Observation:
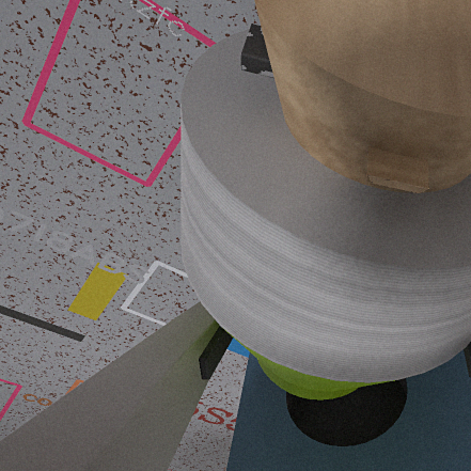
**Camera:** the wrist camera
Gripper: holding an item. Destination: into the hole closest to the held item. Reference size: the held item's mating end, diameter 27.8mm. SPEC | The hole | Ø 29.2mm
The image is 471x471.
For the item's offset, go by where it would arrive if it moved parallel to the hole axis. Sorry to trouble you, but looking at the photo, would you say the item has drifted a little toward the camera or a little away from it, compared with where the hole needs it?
away
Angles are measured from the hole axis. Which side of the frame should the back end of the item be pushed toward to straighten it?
Left
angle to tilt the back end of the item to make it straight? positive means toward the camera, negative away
-4°
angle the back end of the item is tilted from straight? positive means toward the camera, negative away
+4°
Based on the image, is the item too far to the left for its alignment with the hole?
Yes
